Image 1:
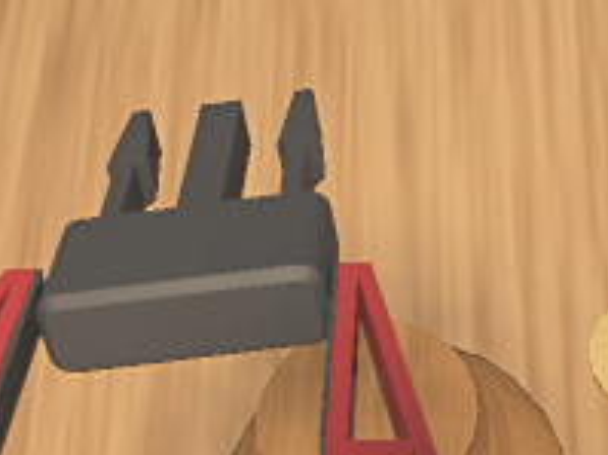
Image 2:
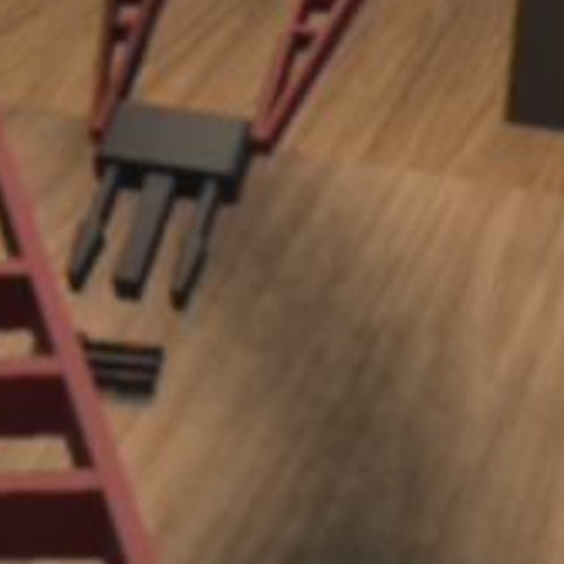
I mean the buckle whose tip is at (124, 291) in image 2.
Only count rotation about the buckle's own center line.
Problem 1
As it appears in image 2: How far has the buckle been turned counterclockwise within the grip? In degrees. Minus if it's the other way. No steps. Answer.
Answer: -7
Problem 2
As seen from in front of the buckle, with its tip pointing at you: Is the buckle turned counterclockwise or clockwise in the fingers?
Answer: clockwise
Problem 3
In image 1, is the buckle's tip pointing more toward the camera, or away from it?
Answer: away
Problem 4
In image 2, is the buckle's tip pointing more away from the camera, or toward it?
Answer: toward
